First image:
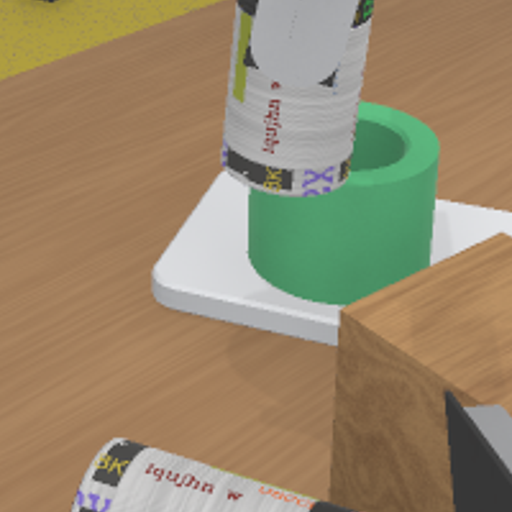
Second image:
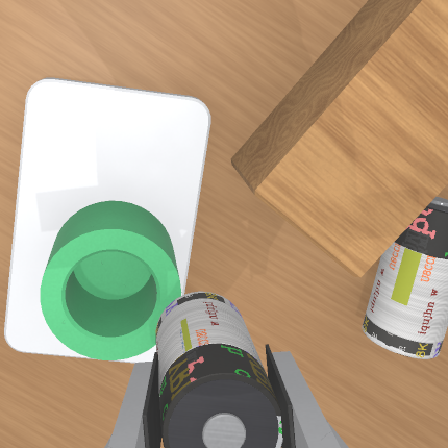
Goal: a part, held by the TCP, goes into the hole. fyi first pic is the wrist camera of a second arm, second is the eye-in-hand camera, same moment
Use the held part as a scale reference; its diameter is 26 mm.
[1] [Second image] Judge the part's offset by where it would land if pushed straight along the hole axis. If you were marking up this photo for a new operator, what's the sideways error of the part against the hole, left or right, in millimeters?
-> Right, 24.7 mm
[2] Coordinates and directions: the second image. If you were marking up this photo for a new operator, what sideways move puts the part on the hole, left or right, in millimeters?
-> Left, 24.7 mm
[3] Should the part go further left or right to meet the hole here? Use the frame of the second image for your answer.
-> left
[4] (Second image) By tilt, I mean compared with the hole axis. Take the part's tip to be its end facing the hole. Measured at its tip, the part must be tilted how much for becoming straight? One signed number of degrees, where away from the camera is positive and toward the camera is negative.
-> -4°
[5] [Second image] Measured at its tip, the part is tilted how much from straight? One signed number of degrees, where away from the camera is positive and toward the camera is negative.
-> +4°
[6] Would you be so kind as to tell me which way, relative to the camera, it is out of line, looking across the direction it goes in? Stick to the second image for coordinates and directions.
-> Away from the camera
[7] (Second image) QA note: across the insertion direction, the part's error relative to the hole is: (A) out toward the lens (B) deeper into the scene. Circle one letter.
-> B
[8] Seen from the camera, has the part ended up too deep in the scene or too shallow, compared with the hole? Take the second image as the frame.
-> Too deep
